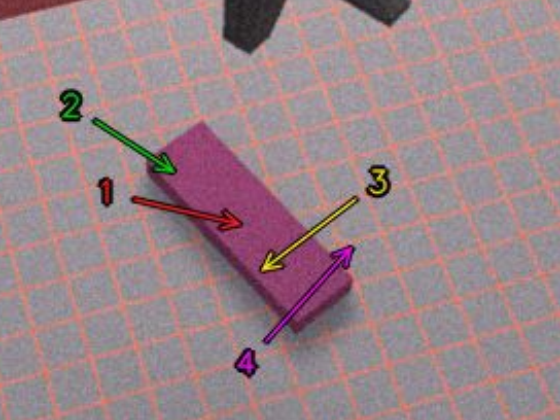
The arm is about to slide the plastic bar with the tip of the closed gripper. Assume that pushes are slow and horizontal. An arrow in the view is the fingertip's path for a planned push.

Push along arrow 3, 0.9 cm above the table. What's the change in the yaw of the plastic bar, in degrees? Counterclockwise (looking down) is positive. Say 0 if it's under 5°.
-32
